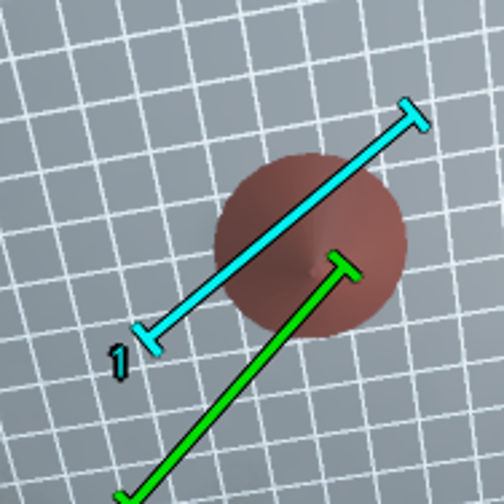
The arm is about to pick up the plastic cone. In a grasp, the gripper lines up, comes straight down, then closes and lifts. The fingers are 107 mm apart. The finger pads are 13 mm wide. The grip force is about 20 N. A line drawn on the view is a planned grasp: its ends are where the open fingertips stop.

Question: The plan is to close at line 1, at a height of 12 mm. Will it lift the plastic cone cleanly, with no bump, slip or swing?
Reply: No
